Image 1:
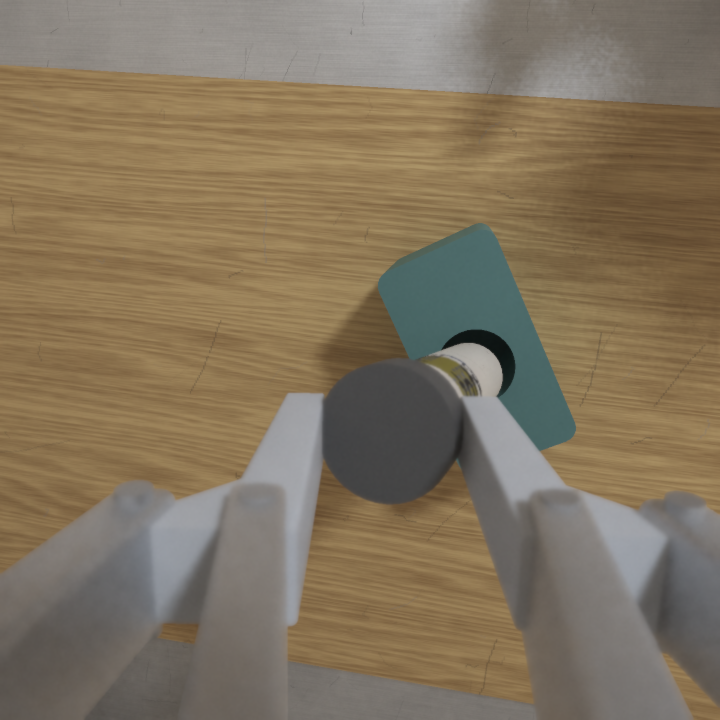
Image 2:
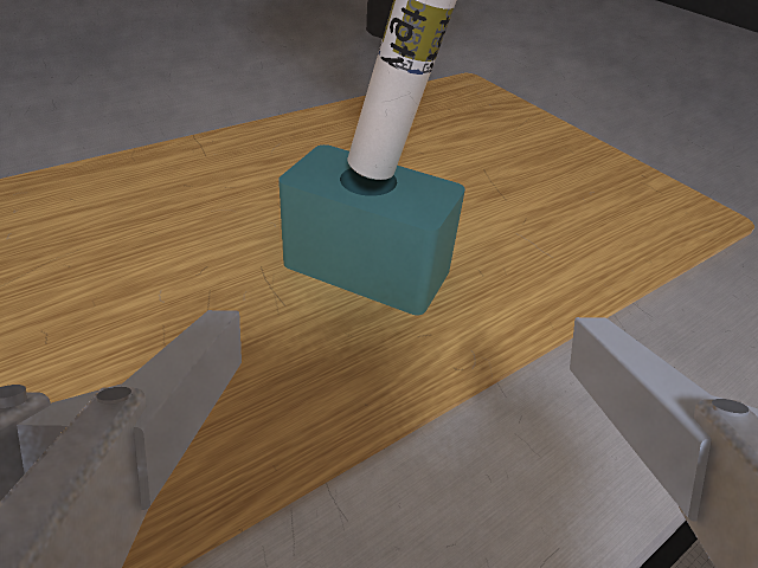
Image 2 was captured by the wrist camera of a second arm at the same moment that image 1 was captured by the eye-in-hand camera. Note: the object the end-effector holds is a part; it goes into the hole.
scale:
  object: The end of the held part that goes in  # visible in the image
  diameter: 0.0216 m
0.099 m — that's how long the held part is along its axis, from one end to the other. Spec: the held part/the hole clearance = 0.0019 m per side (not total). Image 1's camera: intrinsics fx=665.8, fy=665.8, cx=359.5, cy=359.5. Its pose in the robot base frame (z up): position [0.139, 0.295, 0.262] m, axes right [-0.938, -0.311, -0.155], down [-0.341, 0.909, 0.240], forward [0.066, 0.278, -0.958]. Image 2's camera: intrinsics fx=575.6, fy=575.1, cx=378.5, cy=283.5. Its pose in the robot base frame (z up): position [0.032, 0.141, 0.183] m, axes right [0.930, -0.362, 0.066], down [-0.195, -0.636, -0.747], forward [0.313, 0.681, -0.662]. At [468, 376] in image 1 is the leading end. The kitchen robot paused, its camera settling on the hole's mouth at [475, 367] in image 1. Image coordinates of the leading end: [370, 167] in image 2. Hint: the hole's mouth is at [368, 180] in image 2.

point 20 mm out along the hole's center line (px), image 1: [476, 384]
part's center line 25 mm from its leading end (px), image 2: [387, 116]
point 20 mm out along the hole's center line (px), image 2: [371, 139]
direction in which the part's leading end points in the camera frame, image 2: [-0.28, 0.71, 0.64]
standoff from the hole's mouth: 5 mm
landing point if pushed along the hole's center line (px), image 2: [370, 177]
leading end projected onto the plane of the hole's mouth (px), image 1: [468, 372]
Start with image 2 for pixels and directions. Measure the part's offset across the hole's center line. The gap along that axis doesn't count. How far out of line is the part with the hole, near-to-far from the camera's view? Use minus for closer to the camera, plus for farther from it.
+3 mm
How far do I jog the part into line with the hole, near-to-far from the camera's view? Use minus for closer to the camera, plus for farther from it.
-3 mm
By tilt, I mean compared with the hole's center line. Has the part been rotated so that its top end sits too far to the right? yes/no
yes
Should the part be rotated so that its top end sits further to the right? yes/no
no
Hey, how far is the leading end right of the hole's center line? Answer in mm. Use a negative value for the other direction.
1
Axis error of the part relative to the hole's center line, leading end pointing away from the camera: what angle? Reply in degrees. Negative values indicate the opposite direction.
0.4
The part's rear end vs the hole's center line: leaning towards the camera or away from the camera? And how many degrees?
0.4° towards
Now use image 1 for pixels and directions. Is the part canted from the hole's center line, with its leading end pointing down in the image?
yes
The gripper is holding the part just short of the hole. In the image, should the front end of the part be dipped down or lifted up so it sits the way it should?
up
